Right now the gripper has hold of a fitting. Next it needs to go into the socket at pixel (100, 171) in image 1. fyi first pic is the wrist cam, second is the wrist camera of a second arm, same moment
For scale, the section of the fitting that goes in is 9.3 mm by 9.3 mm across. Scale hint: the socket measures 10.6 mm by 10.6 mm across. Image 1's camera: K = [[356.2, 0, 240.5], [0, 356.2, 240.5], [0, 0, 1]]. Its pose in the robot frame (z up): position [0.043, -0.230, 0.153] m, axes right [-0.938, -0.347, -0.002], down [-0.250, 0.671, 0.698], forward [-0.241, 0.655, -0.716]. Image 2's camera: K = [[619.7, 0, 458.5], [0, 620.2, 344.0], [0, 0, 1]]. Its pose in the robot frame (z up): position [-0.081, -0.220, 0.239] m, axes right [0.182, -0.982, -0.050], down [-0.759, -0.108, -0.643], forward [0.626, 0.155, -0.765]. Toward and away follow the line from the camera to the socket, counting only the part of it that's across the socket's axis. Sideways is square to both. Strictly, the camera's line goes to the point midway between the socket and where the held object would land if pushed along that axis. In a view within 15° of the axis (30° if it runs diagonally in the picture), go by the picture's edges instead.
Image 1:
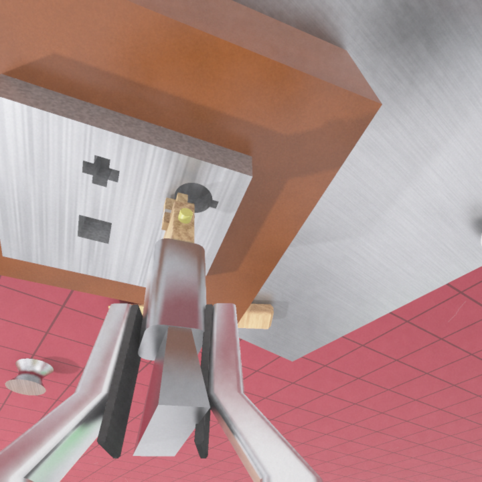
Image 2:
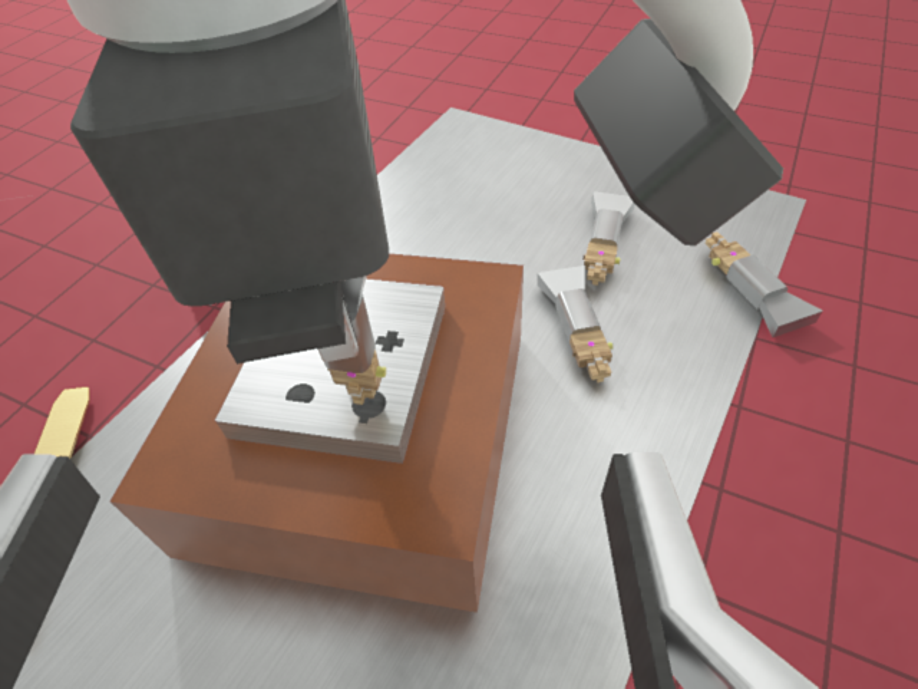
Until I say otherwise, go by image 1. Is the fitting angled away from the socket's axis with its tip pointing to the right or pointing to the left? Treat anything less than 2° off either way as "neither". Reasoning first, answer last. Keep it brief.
Tip at (179, 204)
50 mm back along its center line: (172, 342)
If it were straight, that would be at (151, 343)
The difference has a component of 18.5 px to the right
At about 4.45 px/mm, that's 18.5 / 4.45 = 4.2 mm
Its tail end leans asin(4.2 / 50) = 5° that way, so its tip points to the left
Answer: left
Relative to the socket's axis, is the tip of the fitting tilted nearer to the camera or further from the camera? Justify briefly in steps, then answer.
Tip at (179, 204)
50 mm back along its center line: (172, 342)
If it were straight, that would be at (151, 343)
The difference has a component of 5.5 px nearer to the camera
At about 2.44 px/mm, that's 5.5 / 2.44 = 2.3 mm
Its tail end leans asin(2.3 / 50) = 3° that way, so its tip points further from the camera
Answer: further
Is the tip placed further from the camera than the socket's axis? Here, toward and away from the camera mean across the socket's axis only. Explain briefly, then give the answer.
Image 1: tip at (179, 204), socket at (100, 171)
Image 2: tip at (362, 393), socket at (389, 341)
Let g be the gap along the axis, d the offset away from image 1's camera, and s the offset to the right in image 1
s ≈ 25.3 mm
In image 1 it looks -2.1 mm out along the axis: 0.63 g + 0.77 d - 0.13 s = -2.1
In image 2 it looks -13.2 mm across the axis (right is positive): -0.88 d - 0.48 s = -13.2
Solving: g = 0.4 mm, d = 1.2 mm
Answer: yes
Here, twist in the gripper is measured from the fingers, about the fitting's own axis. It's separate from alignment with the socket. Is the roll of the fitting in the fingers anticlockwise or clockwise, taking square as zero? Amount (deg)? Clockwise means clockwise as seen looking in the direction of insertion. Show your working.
Across its tip, its midline runs from (165, 201) to (192, 207)
Square in the fingers, that would run from (165, 205) to (193, 203)
So it's rolled about 21° clockwise
Answer: 21° clockwise
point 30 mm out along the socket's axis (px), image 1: (65, 241)
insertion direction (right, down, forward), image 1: [0.00, -0.70, 0.72]
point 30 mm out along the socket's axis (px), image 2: (377, 284)
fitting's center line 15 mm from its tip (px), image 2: (355, 370)
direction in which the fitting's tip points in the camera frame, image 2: [0.03, 0.57, 0.82]
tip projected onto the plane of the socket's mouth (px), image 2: (362, 394)
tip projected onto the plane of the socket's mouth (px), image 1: (179, 203)
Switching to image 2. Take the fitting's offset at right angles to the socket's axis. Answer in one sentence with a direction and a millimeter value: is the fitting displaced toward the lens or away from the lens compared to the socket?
It is displaced 21.0 mm toward the lens.
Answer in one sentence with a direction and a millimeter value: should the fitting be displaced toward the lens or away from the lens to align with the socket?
It should be displaced 21.0 mm away from the lens.
